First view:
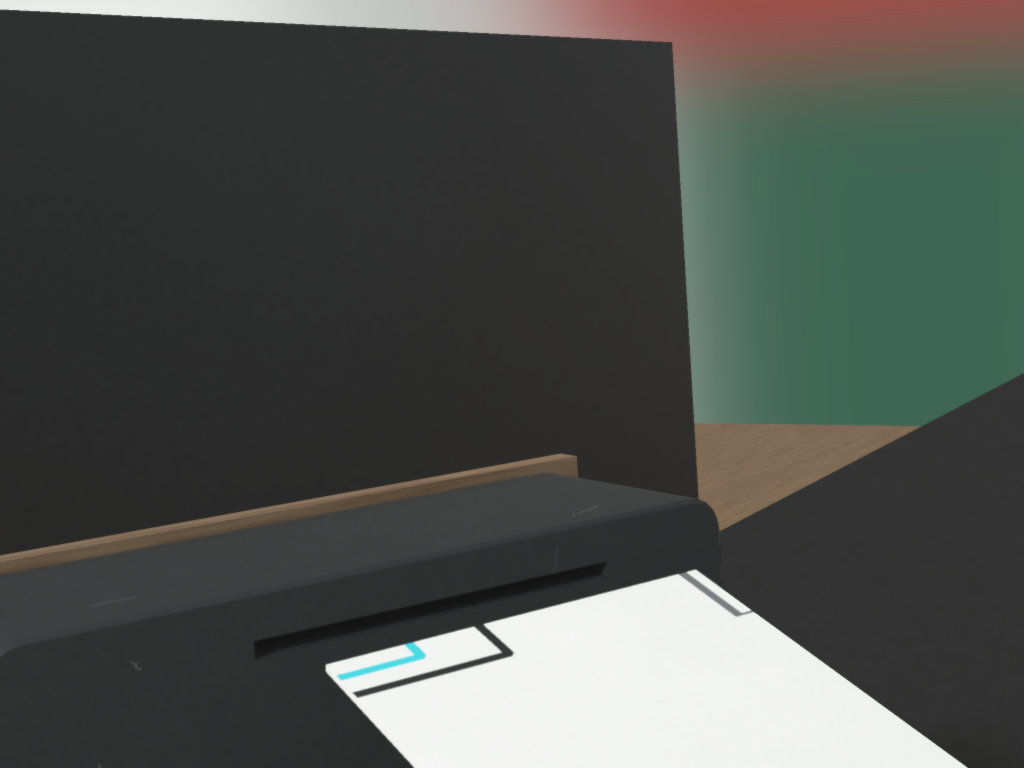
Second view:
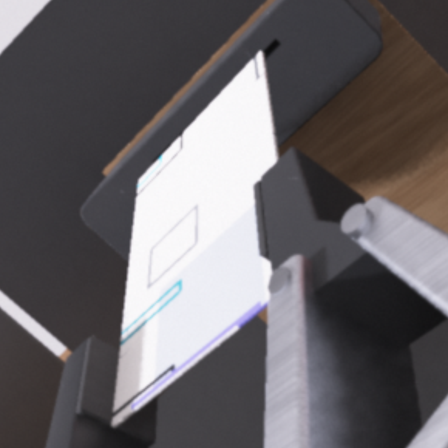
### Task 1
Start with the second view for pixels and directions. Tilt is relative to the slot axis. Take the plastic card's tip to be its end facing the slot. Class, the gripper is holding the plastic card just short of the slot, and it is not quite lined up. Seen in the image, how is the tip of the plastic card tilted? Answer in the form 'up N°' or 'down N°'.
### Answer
up 13°

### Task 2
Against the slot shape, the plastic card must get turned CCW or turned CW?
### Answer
CW

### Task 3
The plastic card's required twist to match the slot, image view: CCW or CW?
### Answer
CW

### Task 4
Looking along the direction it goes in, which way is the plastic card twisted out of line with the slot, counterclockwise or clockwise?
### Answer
It's twisted 2° counterclockwise out of line.

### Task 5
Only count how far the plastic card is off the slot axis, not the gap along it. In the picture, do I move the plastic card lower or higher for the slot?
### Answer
Move it lower in the picture.

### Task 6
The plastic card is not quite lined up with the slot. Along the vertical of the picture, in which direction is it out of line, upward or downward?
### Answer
Upward

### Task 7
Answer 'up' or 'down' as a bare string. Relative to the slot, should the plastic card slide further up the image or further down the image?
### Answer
down

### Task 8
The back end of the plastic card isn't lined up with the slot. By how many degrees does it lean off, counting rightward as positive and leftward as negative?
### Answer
+11°

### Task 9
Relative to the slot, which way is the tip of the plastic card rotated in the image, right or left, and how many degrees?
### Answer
Left, 11 degrees

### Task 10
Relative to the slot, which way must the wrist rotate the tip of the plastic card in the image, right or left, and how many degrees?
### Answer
Right, 11 degrees

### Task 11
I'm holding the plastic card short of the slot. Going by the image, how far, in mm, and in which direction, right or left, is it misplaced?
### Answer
1 mm, left

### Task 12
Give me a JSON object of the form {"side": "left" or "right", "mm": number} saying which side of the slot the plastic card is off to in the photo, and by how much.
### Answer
{"side": "left", "mm": 1}

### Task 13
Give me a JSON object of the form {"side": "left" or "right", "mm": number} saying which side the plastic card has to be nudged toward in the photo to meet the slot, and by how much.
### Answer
{"side": "right", "mm": 1}
